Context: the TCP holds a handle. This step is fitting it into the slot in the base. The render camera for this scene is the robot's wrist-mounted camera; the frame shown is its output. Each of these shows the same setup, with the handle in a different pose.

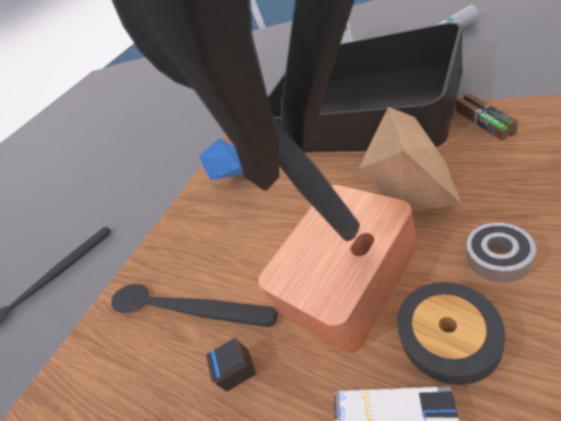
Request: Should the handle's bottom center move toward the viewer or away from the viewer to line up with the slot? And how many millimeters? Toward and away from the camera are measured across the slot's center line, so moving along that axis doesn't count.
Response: Toward, 3.2 mm
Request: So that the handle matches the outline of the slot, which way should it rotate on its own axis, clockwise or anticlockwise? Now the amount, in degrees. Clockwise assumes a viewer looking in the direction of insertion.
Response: Anticlockwise, 3 degrees
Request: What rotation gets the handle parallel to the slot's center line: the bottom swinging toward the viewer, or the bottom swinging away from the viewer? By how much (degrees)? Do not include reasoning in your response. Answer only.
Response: Toward, 10 degrees
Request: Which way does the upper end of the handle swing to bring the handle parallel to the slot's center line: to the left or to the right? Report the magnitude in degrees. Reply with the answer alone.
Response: Right, 10 degrees
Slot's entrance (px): (362, 244)
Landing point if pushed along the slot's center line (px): (356, 241)
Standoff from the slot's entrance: 8.3 mm

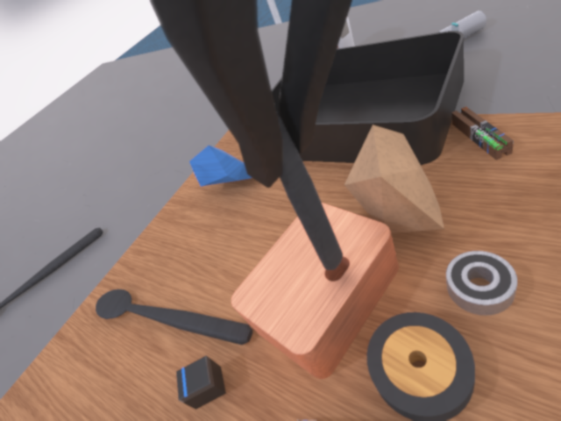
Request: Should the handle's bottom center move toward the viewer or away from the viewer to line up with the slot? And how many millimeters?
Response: 0.0 mm
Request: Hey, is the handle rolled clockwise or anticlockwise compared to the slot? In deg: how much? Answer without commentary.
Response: 0 degrees
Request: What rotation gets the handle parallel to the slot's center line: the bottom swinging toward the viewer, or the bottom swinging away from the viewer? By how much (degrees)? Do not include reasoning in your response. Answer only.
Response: 0 degrees
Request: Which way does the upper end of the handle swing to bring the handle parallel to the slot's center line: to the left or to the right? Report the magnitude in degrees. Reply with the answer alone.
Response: 0 degrees
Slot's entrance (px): (337, 268)
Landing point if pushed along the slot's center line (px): (337, 268)
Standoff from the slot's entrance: 4.8 mm

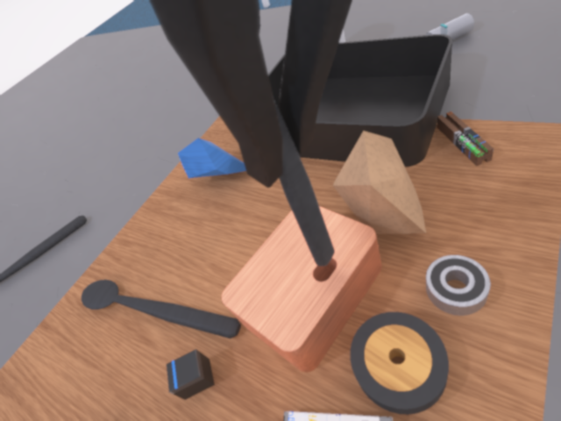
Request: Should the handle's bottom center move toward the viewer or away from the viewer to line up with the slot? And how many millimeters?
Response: Away, 1.2 mm
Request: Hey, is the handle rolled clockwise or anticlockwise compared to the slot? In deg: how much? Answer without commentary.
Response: 0 degrees
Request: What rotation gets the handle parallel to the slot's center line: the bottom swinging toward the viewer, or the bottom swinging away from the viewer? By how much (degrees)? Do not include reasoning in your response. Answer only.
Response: 0 degrees
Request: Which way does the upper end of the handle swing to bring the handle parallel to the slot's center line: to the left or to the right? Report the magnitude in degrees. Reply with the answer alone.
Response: 0 degrees
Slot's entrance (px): (324, 269)
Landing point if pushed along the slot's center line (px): (330, 269)
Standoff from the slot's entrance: 10.5 mm
